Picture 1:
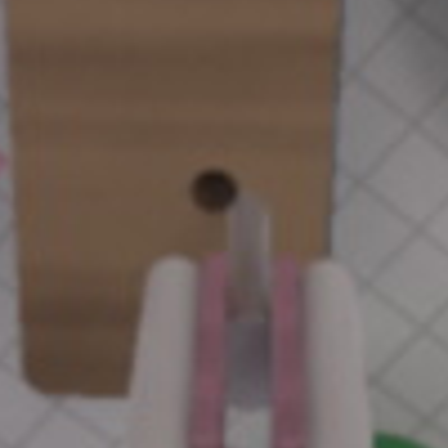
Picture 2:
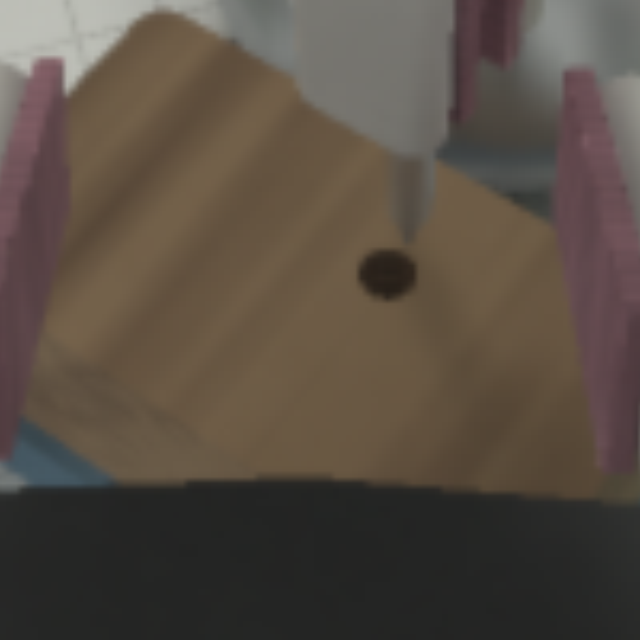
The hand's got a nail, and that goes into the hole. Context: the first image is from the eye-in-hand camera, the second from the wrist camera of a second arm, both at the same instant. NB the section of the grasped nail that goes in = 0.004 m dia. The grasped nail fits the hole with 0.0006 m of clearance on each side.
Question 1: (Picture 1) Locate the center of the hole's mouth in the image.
(214, 191)

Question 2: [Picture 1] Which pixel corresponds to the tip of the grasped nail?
(248, 190)

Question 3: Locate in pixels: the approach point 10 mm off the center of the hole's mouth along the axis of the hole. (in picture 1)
(211, 229)

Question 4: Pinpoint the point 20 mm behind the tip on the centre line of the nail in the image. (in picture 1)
(249, 271)

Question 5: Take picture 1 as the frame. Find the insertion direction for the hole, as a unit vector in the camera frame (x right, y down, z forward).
[0.02, -0.48, 0.88]

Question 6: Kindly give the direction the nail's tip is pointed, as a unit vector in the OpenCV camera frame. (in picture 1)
[0.01, -0.48, 0.88]

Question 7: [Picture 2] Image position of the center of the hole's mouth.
(387, 273)

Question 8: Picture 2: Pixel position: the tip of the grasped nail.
(408, 242)

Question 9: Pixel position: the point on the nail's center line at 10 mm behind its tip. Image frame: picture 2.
(410, 178)

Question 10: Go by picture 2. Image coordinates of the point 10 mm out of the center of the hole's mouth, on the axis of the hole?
(387, 212)

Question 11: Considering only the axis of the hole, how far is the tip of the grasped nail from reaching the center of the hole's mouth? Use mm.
0.2 mm

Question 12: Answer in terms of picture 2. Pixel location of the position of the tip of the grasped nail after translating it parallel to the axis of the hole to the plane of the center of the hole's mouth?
(408, 243)

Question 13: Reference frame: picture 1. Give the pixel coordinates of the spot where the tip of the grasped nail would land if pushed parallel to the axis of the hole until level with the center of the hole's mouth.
(248, 190)

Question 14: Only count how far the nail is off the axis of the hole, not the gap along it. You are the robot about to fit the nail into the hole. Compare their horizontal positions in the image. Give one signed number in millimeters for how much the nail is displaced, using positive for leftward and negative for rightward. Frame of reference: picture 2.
-1.8 mm

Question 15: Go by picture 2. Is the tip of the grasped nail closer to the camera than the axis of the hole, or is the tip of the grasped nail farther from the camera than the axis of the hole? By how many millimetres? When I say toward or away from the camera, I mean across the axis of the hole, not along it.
3.1 mm farther

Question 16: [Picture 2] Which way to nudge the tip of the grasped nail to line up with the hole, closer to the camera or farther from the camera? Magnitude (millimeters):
3.1 mm closer
